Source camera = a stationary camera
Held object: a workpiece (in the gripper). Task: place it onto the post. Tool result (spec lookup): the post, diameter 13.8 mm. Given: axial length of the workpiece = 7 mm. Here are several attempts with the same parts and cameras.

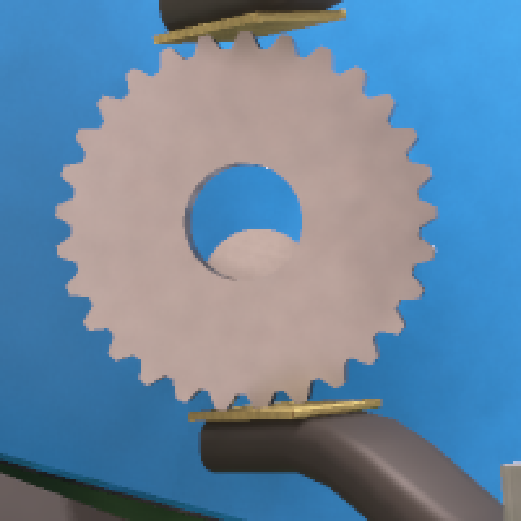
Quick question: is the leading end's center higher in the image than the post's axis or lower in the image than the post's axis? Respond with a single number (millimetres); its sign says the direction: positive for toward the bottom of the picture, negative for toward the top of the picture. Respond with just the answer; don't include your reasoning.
-7.4
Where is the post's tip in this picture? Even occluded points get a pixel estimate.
x=258, y=284

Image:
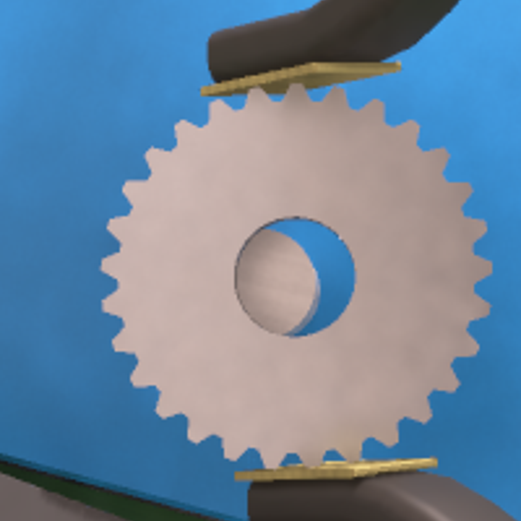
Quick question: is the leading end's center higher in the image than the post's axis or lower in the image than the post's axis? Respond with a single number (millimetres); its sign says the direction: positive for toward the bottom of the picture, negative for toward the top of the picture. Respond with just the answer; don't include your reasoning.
-0.5
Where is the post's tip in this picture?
x=258, y=284

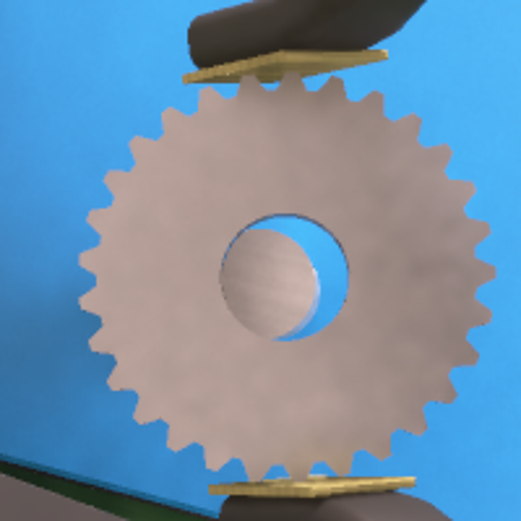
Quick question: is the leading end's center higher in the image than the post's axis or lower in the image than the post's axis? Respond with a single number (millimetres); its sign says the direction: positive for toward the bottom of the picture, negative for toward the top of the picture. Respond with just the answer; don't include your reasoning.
0.1
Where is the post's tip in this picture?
x=258, y=284

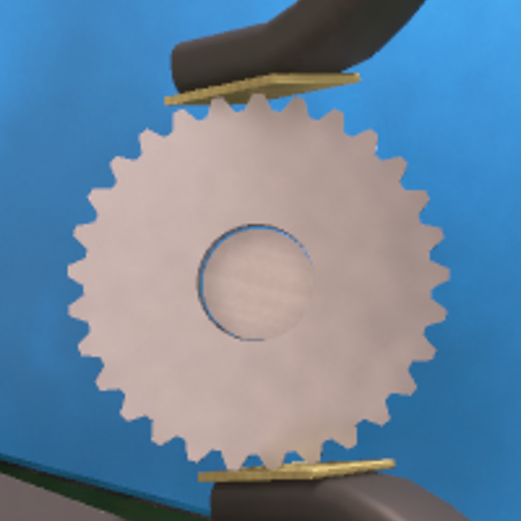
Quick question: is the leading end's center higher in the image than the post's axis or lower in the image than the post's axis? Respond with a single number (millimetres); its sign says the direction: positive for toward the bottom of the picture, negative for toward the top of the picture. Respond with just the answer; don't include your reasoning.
0.0
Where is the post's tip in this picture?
x=258, y=284

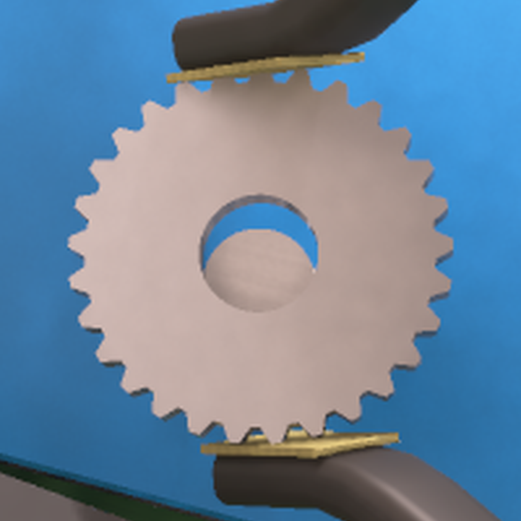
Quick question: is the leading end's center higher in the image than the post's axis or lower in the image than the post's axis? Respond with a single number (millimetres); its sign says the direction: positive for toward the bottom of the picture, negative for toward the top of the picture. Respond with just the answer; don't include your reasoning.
-2.7
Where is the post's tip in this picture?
x=258, y=284

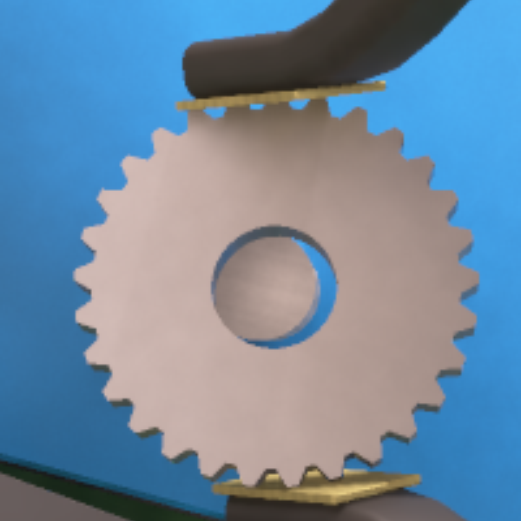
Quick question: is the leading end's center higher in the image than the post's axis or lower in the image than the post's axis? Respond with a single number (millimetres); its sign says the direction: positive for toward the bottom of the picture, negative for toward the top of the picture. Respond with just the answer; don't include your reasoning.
1.8
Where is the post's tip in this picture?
x=258, y=284

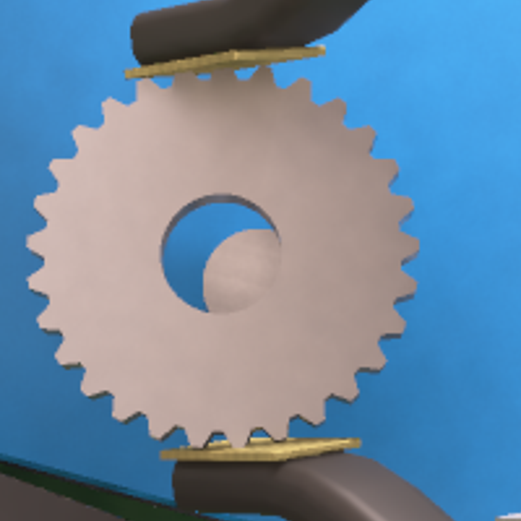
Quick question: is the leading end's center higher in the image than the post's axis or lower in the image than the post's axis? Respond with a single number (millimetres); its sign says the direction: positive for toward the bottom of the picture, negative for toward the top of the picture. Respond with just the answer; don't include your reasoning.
-2.5
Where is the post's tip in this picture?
x=258, y=284

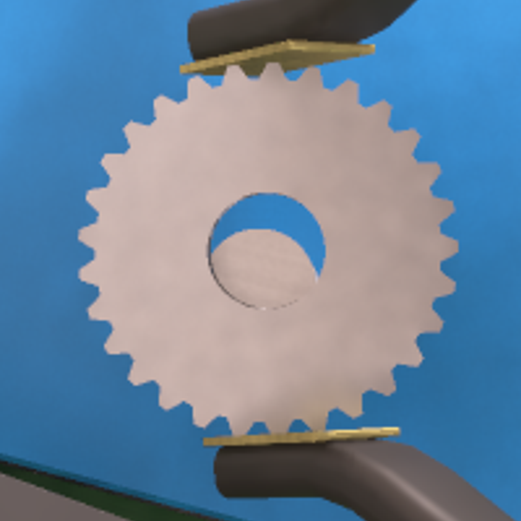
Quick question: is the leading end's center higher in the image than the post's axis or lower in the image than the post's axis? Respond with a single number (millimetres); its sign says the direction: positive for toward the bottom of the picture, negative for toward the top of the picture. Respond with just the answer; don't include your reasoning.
-4.1
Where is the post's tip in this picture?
x=258, y=284
